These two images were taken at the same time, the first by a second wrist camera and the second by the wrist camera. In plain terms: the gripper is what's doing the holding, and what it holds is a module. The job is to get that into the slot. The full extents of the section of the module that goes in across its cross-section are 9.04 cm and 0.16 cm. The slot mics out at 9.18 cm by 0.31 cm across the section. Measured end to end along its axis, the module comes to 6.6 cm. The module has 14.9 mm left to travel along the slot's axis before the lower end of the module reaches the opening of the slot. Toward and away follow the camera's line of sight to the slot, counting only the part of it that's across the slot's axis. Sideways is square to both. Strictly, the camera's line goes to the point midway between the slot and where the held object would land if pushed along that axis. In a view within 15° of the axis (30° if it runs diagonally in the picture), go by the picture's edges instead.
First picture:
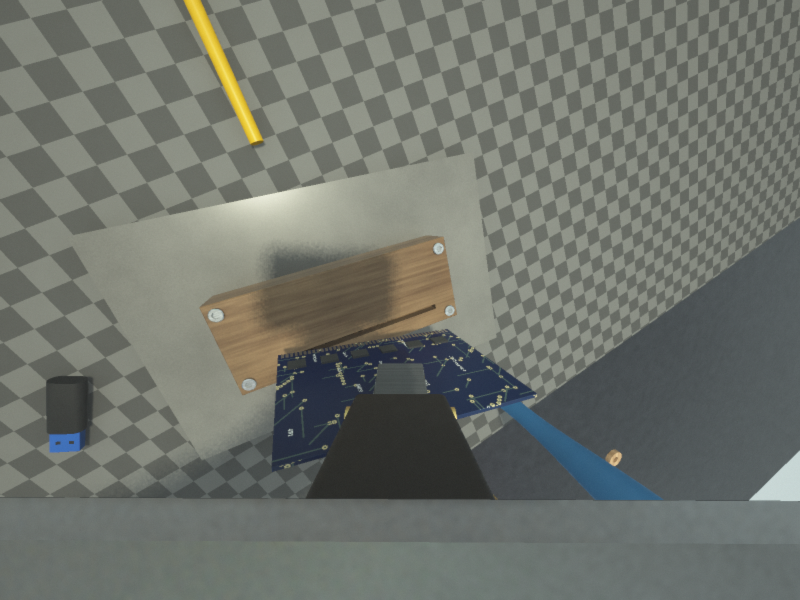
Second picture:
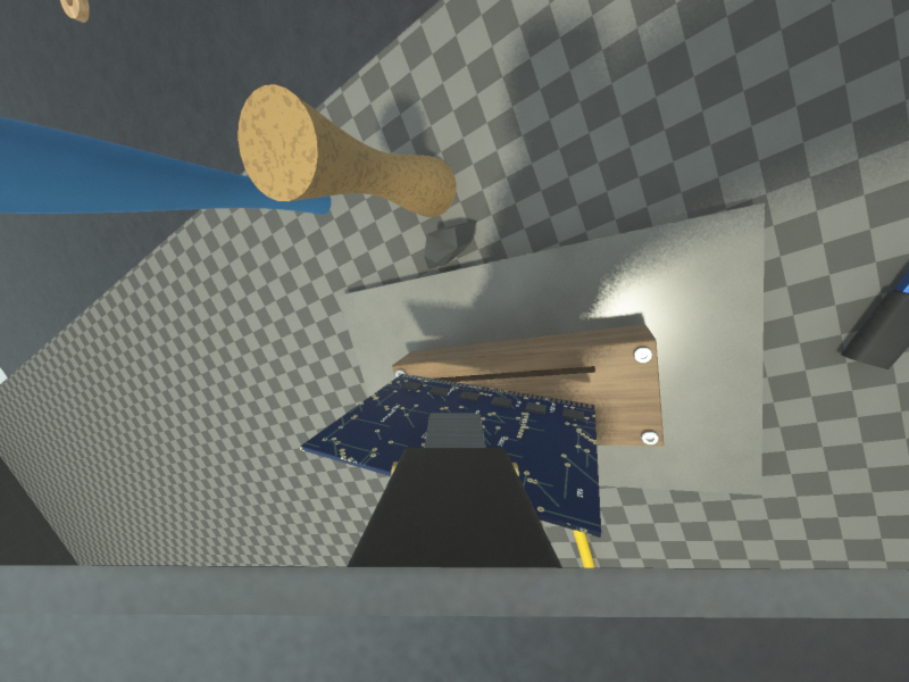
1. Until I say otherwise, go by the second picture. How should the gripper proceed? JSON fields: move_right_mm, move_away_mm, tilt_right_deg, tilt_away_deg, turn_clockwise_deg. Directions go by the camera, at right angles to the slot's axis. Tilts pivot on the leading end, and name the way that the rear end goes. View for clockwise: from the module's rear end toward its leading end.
{"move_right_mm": 0.2, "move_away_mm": 0.2, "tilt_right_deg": 2, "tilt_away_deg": 1, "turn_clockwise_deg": -13}
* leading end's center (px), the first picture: (371, 341)
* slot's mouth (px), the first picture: (364, 331)
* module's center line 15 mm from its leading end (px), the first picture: (379, 354)
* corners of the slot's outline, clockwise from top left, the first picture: (283, 358), (433, 304), (434, 309), (285, 363)
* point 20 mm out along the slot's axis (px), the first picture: (373, 345)
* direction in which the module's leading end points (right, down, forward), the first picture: [-0.36, -0.27, 0.89]
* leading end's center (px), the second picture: (488, 388)
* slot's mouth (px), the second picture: (496, 376)
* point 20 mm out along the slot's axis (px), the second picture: (485, 394)
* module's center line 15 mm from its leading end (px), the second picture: (478, 403)
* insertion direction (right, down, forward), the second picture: [0.35, -0.31, 0.89]
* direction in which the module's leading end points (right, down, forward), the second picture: [0.36, -0.27, 0.89]
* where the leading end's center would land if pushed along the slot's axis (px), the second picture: (496, 375)
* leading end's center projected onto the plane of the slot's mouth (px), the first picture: (364, 332)
